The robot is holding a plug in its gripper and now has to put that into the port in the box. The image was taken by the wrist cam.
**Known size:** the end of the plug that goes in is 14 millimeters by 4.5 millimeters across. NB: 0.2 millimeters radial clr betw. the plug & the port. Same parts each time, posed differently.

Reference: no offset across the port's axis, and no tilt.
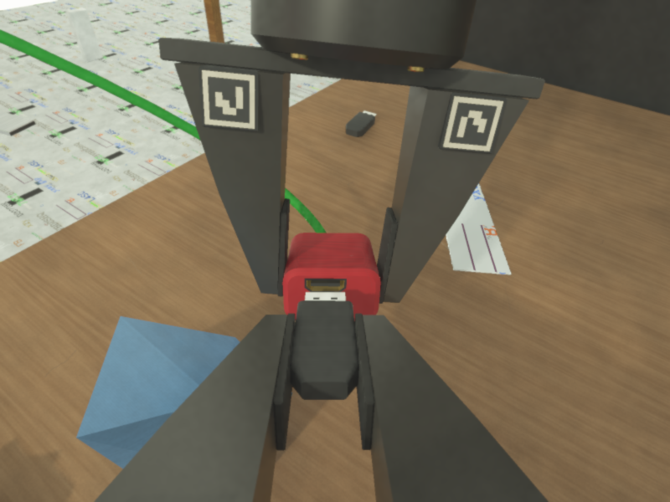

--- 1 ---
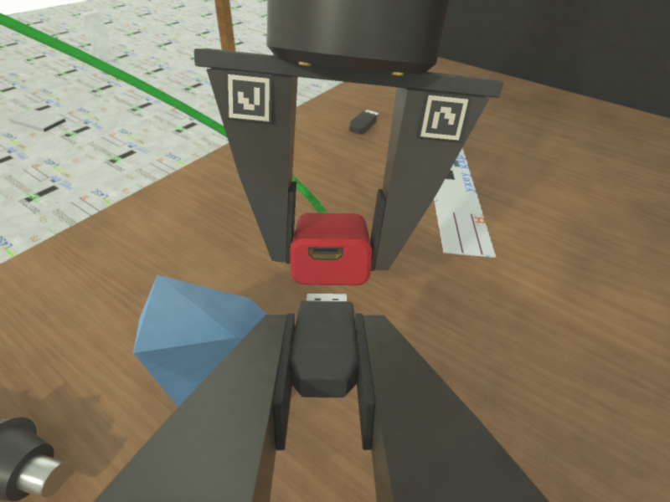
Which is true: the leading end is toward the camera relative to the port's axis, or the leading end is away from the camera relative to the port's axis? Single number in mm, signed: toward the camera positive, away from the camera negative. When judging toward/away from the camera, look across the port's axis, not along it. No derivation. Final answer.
+0.7

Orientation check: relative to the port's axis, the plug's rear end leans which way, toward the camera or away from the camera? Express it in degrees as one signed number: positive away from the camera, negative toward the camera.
-2

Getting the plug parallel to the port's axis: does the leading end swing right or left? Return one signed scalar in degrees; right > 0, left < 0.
0
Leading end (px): x=326, y=298
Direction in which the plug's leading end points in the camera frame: [0.00, -0.39, 0.92]

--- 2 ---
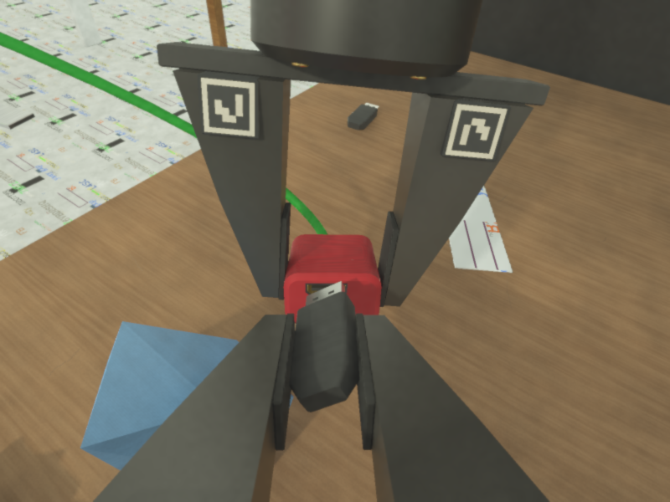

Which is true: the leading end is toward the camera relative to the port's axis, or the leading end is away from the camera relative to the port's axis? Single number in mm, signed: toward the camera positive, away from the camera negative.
+4.2

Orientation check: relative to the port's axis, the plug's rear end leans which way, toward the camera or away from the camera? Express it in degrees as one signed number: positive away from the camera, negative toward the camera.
+5

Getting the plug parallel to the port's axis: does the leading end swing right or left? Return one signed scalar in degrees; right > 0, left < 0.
-1
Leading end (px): x=326, y=292
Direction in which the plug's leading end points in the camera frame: [0.00, -0.51, 0.86]

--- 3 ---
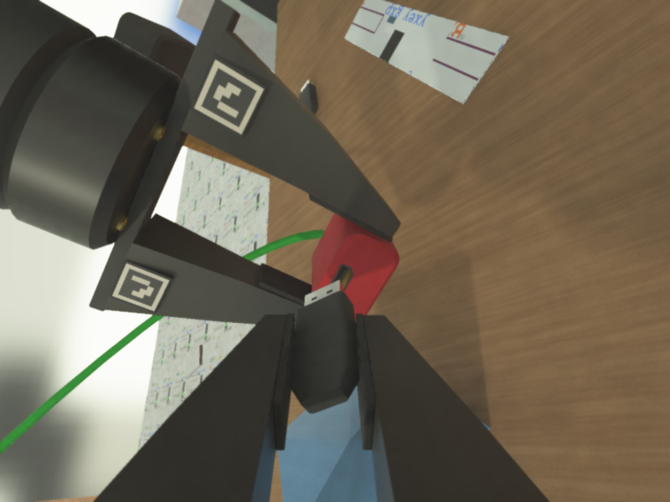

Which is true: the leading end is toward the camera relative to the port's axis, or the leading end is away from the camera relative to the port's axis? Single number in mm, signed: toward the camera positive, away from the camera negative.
+3.4

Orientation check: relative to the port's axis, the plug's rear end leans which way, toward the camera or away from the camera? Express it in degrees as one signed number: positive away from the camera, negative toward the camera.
+6

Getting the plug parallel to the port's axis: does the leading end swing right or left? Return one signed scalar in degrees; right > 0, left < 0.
-3
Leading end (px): x=325, y=291
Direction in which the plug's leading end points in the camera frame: [-0.02, -0.53, 0.85]

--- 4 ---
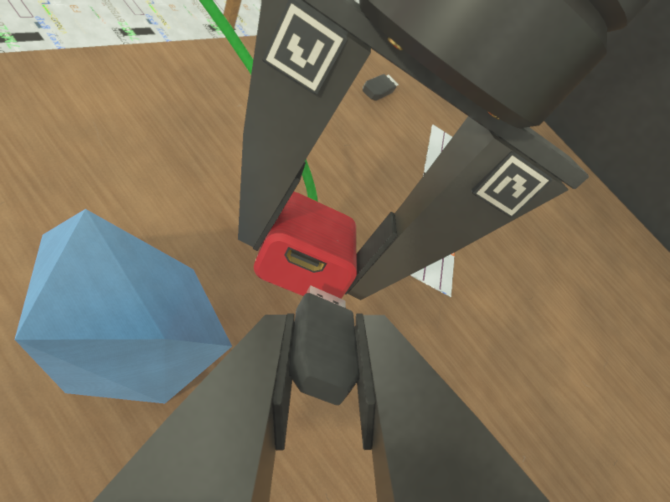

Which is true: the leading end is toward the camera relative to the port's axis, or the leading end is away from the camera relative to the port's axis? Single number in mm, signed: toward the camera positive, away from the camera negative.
-6.2

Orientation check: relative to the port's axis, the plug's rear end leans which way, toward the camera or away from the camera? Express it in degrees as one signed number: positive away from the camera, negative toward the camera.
-9

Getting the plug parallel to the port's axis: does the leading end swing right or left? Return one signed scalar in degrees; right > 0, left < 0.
+2
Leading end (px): x=325, y=297
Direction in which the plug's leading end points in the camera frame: [-0.02, -0.41, 0.91]

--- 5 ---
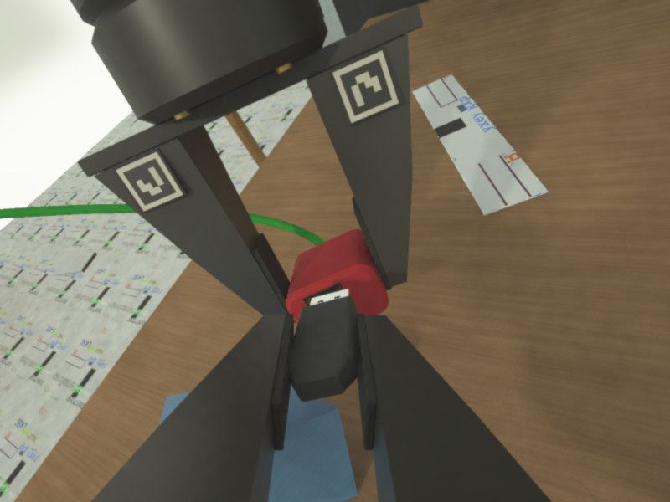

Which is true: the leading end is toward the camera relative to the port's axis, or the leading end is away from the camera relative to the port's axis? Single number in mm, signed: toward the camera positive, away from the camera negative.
+3.8

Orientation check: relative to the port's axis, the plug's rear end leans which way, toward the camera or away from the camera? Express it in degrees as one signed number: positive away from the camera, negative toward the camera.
-1

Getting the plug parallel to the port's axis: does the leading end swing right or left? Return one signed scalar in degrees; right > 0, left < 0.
-4
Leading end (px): x=331, y=298
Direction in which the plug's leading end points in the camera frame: [0.07, -0.40, 0.92]

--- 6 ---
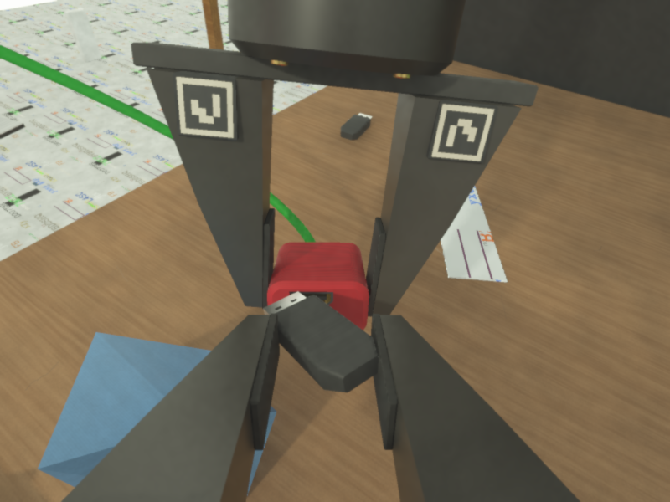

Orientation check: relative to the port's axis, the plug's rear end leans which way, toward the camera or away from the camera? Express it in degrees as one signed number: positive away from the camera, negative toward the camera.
-9

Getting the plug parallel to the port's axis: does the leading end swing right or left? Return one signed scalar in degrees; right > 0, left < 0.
+33
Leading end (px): x=281, y=304
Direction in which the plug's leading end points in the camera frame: [-0.57, -0.30, 0.77]
